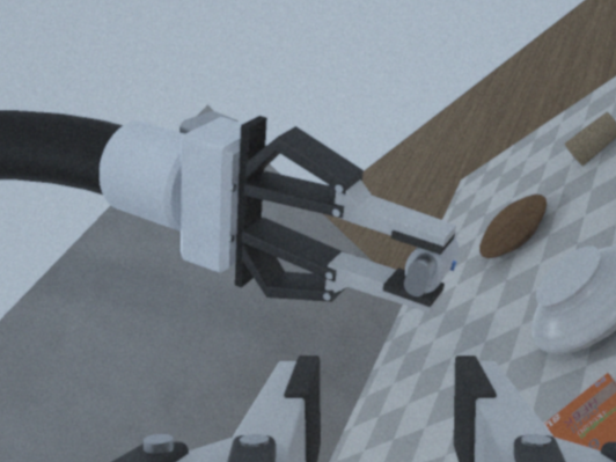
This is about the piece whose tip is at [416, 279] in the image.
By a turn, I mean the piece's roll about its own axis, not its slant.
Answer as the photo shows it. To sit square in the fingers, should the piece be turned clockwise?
no

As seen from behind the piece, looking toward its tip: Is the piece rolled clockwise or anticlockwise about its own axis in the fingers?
anticlockwise
